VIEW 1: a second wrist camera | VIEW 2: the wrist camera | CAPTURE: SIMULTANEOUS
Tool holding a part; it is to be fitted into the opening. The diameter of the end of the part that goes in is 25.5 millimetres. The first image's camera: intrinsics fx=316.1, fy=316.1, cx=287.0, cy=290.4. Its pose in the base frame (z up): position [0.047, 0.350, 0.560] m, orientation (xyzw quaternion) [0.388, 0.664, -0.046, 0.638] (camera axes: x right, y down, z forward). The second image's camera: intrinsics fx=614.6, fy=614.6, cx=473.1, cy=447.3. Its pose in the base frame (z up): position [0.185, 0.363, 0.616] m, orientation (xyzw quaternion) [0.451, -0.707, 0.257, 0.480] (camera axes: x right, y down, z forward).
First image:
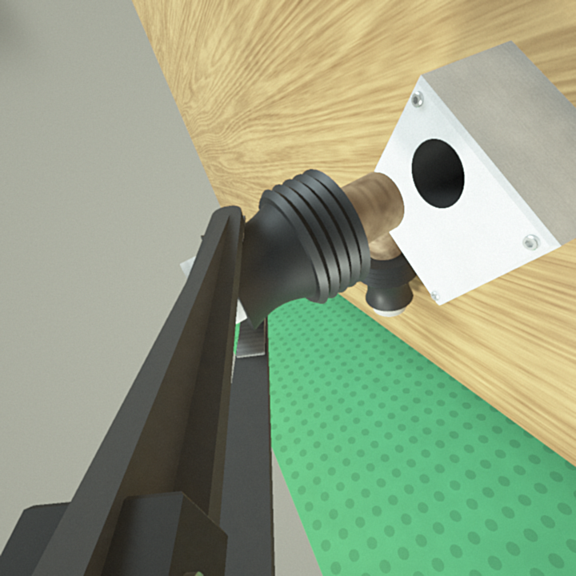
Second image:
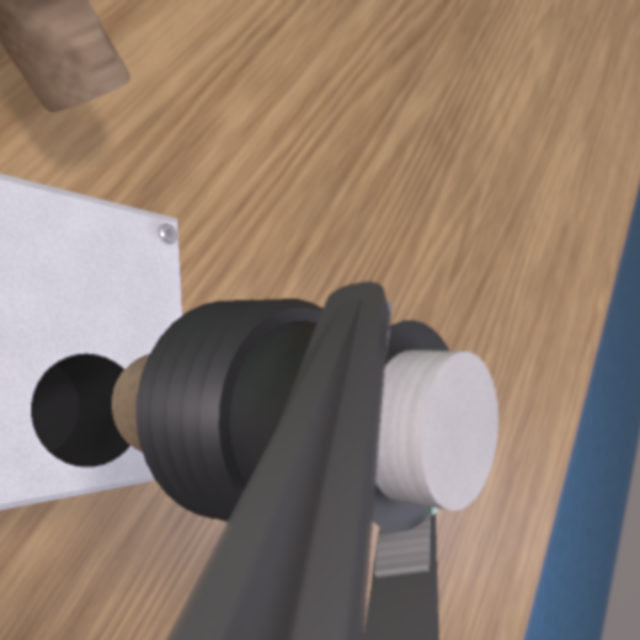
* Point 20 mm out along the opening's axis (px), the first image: [397, 193]
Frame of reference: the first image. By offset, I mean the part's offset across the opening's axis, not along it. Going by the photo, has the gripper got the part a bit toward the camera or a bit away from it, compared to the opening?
A bit away from the camera, 3 mm.
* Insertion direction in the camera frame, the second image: [-0.91, -0.07, 0.41]
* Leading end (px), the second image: [160, 404]
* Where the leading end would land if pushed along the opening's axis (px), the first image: [431, 178]
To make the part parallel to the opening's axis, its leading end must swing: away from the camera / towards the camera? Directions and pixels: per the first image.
Towards
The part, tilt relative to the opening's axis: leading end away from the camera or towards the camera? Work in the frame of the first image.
Away
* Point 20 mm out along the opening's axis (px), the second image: [144, 414]
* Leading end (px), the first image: [383, 200]
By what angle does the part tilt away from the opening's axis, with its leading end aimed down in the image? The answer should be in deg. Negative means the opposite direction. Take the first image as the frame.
-3
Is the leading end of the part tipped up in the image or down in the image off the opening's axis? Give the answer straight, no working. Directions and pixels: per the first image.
Up
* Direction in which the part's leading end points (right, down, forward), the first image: [0.85, -0.48, 0.21]
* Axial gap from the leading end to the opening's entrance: 25 mm
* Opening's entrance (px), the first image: [435, 175]
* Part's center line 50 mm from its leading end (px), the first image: [281, 255]
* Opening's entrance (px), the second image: [91, 410]
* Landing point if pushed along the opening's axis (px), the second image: [92, 400]
